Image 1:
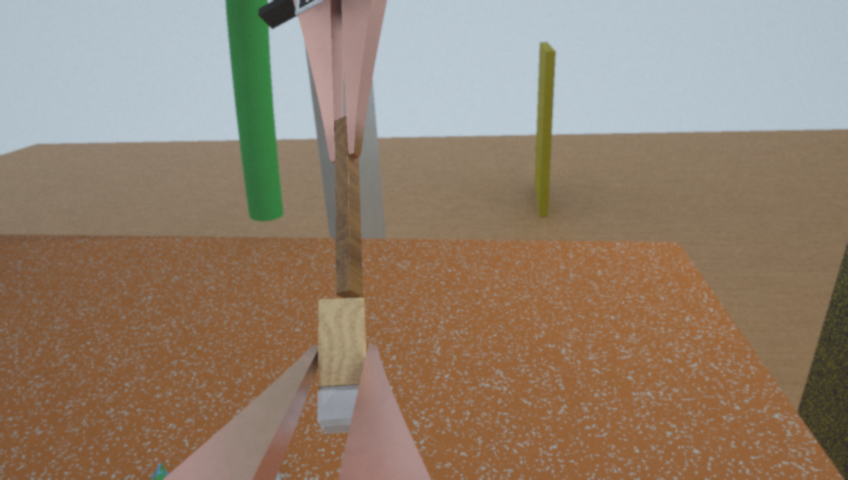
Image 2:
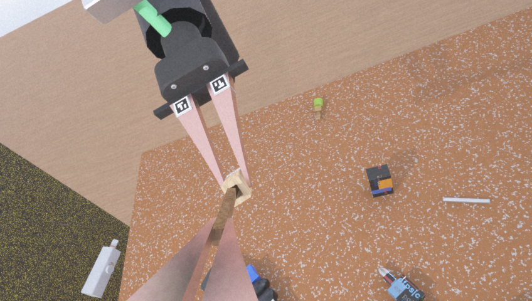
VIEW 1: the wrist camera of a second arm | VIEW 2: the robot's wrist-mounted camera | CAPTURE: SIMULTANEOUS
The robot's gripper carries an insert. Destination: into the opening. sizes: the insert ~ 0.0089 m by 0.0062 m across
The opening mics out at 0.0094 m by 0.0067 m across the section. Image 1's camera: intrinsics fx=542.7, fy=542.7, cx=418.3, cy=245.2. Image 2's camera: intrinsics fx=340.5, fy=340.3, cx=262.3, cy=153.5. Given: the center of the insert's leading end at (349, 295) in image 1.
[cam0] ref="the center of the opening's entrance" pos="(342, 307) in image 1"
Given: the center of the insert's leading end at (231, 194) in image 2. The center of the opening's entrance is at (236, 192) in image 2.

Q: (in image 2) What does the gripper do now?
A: Roll the insert 32° counterclockwise, as seen from its tail end. Move the insert 2.7 mm right and 1.3 mm towards the camera. Then guide it straight in.

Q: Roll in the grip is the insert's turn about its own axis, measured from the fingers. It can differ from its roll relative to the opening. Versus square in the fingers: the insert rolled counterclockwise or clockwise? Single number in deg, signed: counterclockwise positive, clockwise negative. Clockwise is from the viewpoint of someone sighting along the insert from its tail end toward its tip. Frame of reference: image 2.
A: 0
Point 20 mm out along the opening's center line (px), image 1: (341, 257)
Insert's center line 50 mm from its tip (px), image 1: (347, 179)
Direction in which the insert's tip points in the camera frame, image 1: [0.08, 0.89, -0.46]
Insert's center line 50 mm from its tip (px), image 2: (224, 218)
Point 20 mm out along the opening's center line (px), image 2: (233, 199)
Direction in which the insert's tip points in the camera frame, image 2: [0.00, -0.16, 0.99]
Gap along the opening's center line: 4.0 mm
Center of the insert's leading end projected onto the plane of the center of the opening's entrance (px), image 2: (232, 192)
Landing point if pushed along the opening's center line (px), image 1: (349, 306)

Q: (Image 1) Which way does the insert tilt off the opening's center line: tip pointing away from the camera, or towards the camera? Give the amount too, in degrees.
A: Towards, 1°

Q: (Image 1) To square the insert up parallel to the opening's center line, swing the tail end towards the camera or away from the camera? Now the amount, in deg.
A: Towards, 1°

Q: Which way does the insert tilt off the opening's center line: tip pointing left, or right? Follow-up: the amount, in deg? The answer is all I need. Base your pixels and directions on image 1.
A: 0°
